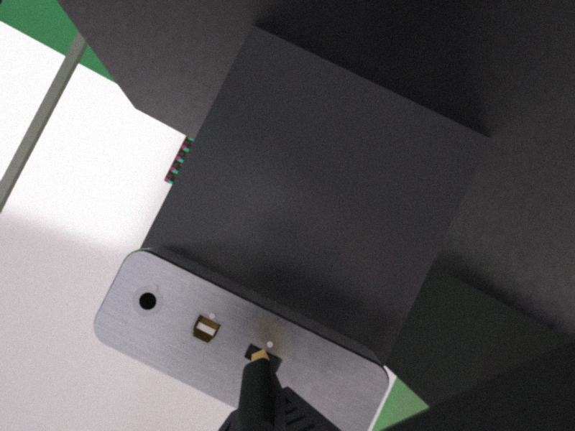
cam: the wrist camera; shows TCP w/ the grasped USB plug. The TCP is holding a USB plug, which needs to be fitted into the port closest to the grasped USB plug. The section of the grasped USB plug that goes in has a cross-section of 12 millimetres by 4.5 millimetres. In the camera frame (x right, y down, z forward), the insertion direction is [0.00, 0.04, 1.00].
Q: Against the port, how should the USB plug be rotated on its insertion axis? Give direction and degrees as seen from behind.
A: Anticlockwise 41°
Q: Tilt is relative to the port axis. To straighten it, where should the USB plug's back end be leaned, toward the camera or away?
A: It should be leaned toward the camera.
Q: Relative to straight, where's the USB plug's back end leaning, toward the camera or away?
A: It's leaning away from the camera.
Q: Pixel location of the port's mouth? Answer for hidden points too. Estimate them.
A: [263, 358]
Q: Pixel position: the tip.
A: [265, 368]
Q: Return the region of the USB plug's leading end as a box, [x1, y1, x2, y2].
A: [251, 348, 278, 387]
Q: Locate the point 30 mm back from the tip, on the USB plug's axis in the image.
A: [266, 425]
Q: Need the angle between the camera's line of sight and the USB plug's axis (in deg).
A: 25°
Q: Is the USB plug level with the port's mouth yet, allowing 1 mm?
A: No
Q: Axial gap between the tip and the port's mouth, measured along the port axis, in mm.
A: 9 mm
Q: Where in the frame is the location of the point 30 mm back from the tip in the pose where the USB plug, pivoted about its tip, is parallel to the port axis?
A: [258, 419]
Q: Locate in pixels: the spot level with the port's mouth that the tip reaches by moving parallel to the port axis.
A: [266, 358]
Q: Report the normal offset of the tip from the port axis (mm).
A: 1 mm
